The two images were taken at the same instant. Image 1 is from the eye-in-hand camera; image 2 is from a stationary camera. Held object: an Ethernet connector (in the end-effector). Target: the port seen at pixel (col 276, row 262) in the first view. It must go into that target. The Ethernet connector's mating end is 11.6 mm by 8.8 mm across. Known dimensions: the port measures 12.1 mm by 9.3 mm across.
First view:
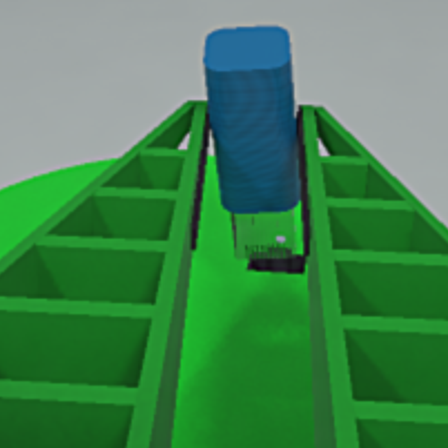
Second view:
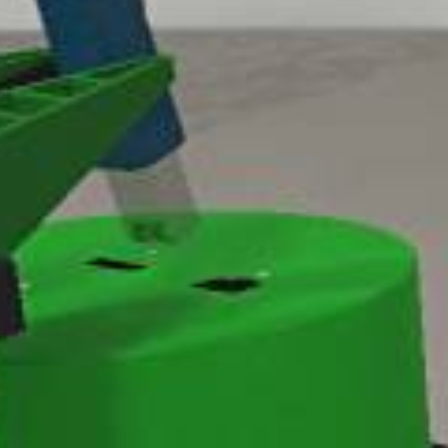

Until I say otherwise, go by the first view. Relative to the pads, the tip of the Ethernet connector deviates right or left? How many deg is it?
6 degrees right
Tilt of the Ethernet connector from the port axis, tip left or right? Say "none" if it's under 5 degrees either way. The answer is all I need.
none
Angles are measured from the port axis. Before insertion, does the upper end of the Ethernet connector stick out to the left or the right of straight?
left
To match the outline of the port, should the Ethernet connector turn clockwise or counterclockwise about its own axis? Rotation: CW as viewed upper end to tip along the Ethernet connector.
clockwise
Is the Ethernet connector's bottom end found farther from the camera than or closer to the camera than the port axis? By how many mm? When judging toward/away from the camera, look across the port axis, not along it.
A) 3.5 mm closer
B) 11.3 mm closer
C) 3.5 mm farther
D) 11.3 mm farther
B
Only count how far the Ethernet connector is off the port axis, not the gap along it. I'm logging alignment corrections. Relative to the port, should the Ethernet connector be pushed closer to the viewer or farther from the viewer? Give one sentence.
It should be pushed farther from the viewer.
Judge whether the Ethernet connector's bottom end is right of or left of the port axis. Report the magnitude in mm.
2.1 mm left
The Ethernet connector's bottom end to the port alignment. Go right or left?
right
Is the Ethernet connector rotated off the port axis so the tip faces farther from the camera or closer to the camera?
farther
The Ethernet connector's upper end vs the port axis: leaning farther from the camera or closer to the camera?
closer
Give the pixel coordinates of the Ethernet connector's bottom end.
[266, 246]
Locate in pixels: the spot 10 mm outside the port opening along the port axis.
[275, 220]
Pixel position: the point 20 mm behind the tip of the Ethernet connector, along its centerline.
[258, 169]
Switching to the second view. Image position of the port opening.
[225, 285]
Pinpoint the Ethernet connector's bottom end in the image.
[165, 234]
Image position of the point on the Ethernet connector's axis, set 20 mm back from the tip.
[129, 127]
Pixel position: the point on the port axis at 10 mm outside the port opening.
[220, 228]
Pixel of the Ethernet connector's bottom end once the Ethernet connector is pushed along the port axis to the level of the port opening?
[170, 298]
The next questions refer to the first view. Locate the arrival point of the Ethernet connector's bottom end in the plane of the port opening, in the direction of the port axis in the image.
[267, 296]
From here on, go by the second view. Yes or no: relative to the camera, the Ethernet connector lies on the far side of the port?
No
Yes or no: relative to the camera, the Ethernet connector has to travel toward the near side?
No
